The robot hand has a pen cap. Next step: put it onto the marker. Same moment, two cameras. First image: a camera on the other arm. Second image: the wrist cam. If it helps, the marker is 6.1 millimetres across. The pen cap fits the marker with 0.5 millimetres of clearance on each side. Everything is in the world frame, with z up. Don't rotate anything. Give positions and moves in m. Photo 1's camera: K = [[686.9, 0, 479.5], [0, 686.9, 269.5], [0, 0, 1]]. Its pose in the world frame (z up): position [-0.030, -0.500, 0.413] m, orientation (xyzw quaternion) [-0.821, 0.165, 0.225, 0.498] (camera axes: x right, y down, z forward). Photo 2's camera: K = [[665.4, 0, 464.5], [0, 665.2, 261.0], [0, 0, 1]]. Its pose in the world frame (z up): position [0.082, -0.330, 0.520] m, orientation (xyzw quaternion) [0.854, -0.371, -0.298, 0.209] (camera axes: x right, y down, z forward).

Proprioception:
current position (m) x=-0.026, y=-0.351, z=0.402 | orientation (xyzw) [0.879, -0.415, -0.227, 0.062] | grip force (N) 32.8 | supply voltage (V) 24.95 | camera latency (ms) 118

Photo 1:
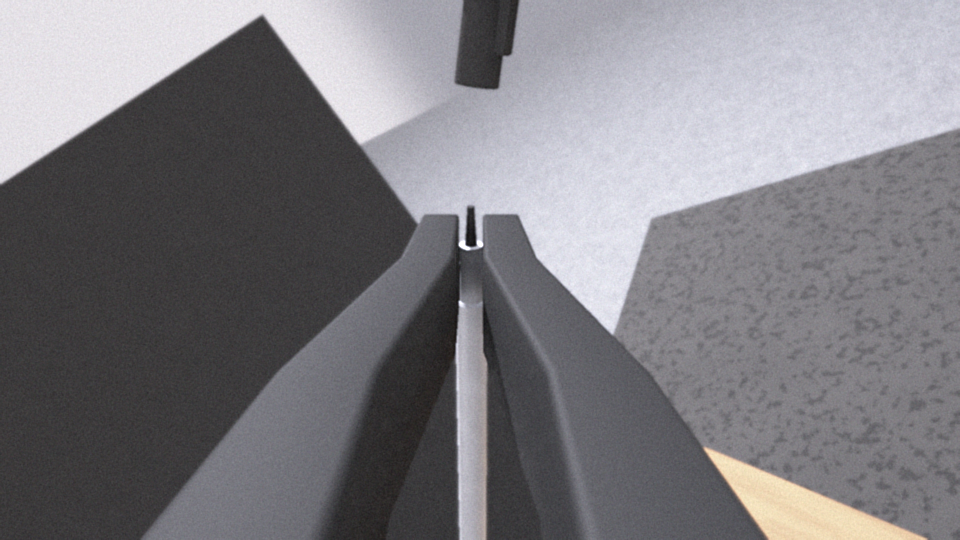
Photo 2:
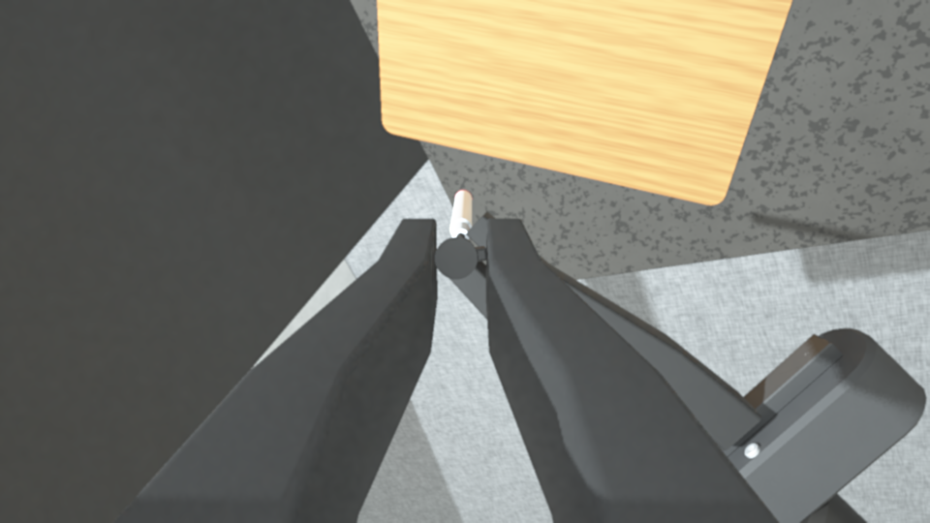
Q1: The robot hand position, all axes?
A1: x=-0.026, y=-0.351, z=0.402

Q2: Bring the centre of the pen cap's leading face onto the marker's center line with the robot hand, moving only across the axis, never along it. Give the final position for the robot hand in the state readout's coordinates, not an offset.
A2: x=-0.027, y=-0.352, z=0.403

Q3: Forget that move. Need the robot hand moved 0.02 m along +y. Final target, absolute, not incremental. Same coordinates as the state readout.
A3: x=-0.026, y=-0.331, z=0.402
